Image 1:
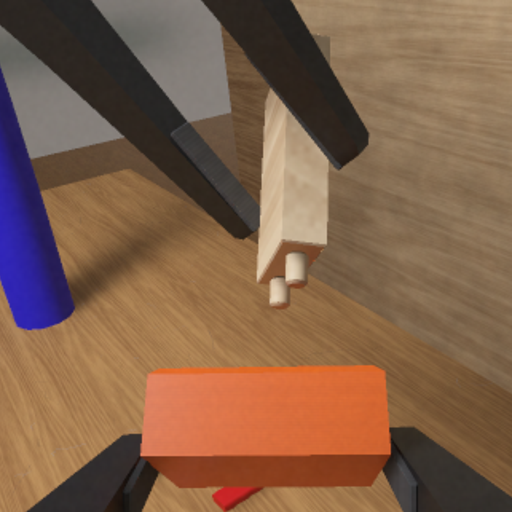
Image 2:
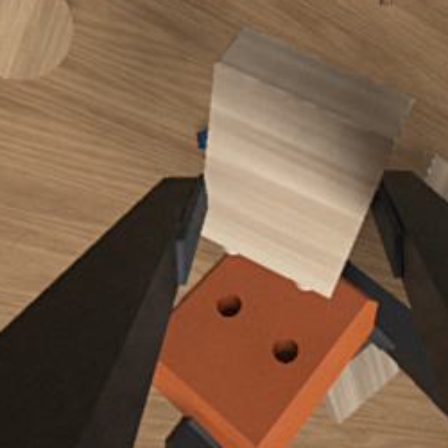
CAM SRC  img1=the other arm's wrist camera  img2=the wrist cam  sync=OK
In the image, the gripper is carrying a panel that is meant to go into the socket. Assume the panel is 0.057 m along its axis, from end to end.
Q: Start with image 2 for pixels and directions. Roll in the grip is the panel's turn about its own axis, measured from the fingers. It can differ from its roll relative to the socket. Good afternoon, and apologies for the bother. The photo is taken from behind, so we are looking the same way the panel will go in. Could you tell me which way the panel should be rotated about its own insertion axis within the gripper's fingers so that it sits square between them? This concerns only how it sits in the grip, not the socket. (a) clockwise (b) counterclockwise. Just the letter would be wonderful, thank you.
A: b

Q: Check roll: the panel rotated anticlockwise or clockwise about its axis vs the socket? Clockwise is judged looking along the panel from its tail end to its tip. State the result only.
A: anticlockwise

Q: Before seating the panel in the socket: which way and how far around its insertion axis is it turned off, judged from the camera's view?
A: counterclockwise 14°

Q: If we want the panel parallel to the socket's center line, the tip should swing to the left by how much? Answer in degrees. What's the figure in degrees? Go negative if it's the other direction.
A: -7

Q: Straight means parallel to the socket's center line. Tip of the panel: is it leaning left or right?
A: Left.

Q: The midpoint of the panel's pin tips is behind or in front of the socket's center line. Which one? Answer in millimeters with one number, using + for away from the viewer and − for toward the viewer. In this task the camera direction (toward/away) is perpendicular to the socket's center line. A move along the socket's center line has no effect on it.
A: +4

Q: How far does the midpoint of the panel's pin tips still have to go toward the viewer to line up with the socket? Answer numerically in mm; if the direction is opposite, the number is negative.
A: +4

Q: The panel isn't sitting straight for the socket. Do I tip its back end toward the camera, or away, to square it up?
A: Away

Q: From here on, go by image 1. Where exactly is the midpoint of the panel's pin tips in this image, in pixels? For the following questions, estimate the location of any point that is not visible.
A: (287, 297)

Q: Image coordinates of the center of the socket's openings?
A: (265, 391)

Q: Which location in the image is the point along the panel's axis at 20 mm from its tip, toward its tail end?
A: (290, 212)

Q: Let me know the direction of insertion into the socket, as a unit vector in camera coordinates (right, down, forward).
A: [0.00, 0.91, -0.41]

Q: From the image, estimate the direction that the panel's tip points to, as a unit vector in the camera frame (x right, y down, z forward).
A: [-0.04, 0.96, -0.29]

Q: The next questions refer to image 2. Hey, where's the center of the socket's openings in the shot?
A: (256, 327)

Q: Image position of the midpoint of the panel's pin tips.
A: (268, 262)

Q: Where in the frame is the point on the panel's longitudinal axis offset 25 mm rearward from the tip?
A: (285, 197)

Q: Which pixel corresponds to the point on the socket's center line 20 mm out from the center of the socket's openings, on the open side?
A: (254, 282)

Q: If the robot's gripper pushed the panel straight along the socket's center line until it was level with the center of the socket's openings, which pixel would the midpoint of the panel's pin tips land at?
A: (270, 310)

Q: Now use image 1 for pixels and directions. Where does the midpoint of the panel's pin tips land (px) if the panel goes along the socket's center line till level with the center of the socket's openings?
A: (288, 391)

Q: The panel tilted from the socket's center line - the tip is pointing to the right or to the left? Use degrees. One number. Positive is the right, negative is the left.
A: -2

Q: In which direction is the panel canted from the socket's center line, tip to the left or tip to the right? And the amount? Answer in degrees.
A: 2° left
